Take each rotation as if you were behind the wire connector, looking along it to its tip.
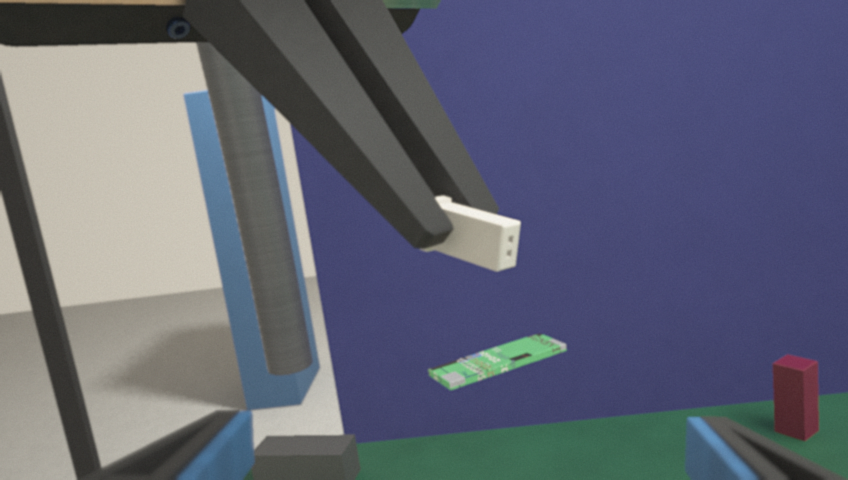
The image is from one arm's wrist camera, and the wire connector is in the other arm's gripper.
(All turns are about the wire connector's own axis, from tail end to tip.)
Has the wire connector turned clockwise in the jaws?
No
